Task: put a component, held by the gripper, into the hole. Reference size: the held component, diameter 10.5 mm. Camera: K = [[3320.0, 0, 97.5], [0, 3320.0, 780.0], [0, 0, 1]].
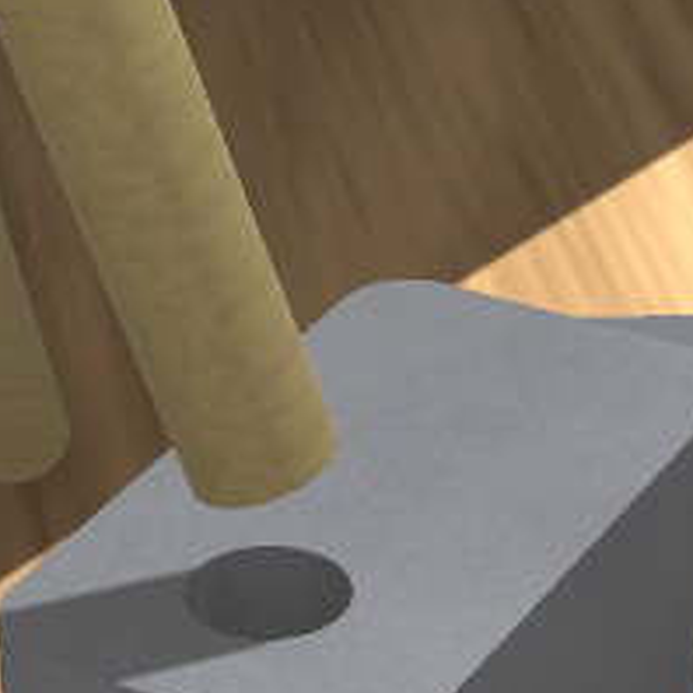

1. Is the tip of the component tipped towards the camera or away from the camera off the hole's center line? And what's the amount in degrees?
away, 0.8°
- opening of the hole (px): (268, 592)

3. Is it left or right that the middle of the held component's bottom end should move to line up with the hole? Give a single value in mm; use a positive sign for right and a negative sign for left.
0.1

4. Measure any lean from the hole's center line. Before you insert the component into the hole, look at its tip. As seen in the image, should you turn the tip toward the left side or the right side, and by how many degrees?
The left side, 17.9 degrees

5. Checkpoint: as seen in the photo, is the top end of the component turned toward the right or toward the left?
left
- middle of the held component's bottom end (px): (263, 460)
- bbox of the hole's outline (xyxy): [184, 546, 352, 639]
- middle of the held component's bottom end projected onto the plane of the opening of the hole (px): (266, 588)

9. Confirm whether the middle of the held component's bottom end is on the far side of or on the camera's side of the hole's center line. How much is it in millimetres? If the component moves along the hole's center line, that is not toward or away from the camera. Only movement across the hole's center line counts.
far side, 0.5 mm
